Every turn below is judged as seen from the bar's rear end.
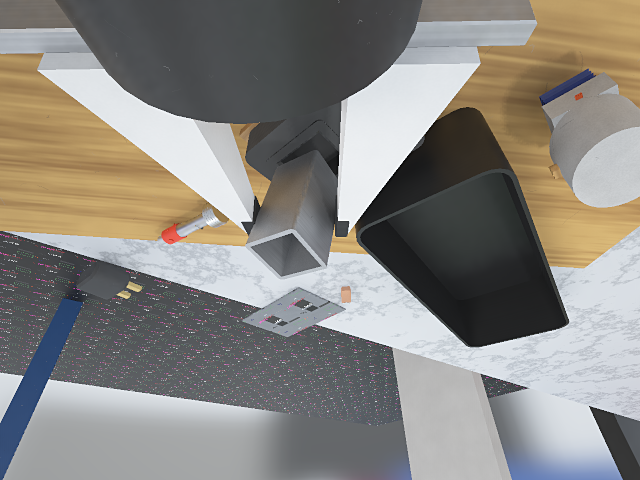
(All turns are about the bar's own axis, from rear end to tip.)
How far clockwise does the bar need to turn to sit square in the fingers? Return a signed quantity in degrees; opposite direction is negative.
31.1

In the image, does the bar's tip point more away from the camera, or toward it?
Away
